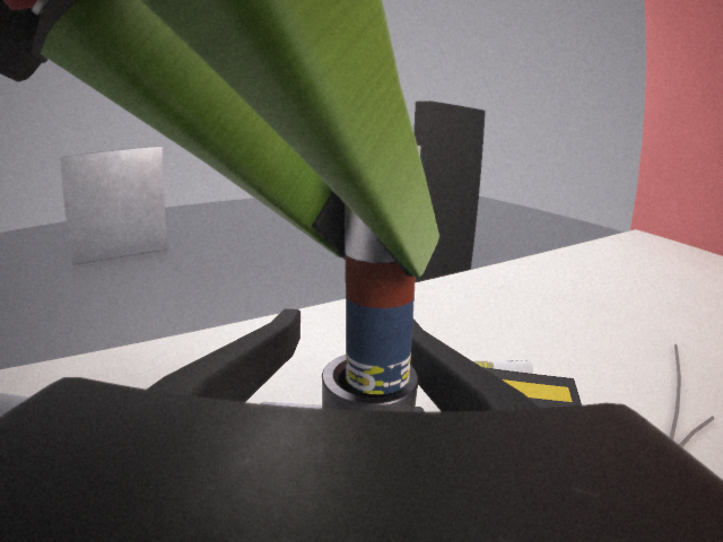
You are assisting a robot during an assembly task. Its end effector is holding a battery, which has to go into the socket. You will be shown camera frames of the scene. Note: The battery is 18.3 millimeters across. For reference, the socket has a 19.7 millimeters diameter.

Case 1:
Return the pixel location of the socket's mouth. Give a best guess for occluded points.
(370, 374)
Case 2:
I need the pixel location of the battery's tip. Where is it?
(377, 377)
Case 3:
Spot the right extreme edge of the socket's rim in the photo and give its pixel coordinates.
(402, 376)
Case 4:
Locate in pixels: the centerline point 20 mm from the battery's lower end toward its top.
(379, 315)
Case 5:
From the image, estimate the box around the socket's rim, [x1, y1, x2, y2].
[338, 358, 402, 393]
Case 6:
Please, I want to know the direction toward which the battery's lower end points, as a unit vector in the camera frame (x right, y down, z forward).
[-0.01, 0.95, 0.31]
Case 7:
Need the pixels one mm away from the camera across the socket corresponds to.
1.8
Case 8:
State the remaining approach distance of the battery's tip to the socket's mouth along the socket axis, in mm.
2.8 mm
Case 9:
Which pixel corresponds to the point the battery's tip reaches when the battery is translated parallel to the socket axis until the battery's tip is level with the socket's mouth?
(377, 385)
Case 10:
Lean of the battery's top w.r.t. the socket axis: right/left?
Left
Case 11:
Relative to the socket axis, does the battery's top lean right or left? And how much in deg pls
2 degrees left
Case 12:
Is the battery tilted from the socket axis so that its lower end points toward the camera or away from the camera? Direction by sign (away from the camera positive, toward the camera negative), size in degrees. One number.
-1
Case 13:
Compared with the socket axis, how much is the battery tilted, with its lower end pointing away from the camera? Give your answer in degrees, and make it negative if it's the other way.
-1
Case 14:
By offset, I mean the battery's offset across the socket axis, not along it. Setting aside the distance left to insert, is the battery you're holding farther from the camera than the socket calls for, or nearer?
Nearer
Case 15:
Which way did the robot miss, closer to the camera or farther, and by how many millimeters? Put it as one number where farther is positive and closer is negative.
-5.4 mm
